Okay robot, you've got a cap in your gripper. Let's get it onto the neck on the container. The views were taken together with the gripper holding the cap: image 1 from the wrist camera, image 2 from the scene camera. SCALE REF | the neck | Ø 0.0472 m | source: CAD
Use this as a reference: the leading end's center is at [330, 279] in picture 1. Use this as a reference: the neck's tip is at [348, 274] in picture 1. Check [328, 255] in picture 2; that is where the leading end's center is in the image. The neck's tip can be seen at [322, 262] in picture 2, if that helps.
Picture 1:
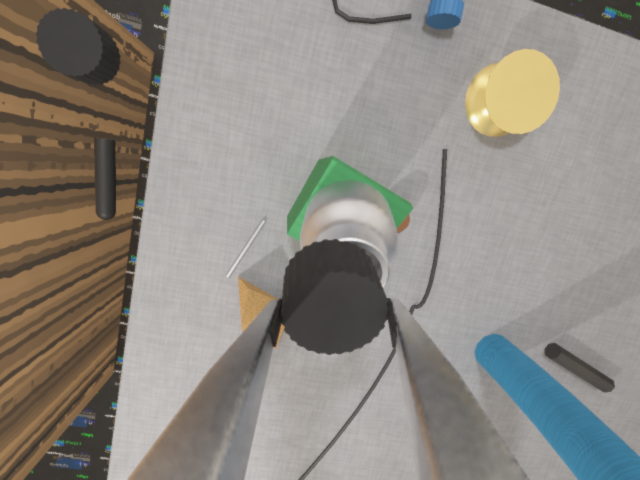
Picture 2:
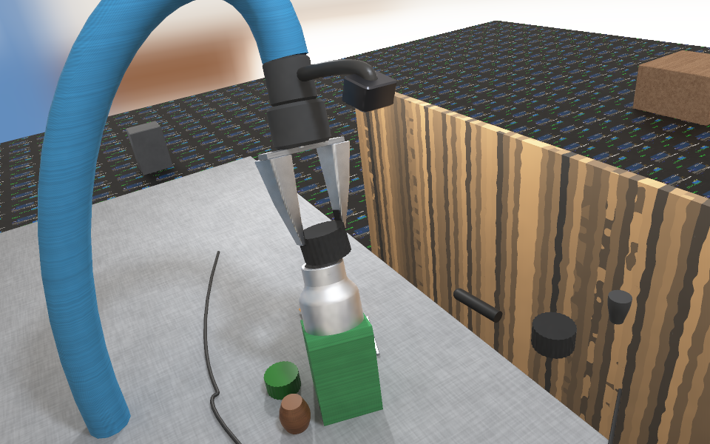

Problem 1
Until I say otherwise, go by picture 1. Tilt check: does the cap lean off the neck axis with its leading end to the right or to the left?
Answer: left
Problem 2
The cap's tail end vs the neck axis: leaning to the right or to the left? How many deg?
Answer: right, 7°
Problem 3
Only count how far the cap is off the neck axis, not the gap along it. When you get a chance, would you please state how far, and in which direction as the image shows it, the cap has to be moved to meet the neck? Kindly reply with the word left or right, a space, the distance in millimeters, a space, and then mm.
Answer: right 11 mm
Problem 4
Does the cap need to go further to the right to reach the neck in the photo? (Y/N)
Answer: Y
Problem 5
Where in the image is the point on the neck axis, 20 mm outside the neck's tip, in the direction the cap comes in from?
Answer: [349, 296]
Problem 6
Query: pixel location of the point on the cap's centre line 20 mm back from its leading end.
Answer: [333, 302]
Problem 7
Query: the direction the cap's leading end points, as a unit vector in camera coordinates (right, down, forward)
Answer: [-0.06, -0.47, 0.88]
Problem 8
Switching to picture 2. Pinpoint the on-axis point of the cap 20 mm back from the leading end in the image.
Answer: [323, 238]
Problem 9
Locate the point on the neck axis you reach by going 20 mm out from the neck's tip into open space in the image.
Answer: [318, 245]
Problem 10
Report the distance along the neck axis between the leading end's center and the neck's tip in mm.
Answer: 5 mm
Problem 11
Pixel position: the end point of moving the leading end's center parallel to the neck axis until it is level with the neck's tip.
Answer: [329, 259]
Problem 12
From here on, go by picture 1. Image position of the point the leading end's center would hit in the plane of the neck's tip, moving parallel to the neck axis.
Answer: [330, 274]
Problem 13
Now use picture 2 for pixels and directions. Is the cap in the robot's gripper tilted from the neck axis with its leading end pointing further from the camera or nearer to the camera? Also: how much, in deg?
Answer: further, 5°
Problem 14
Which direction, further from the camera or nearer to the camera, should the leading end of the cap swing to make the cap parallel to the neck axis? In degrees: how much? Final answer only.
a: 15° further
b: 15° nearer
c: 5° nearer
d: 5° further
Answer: c
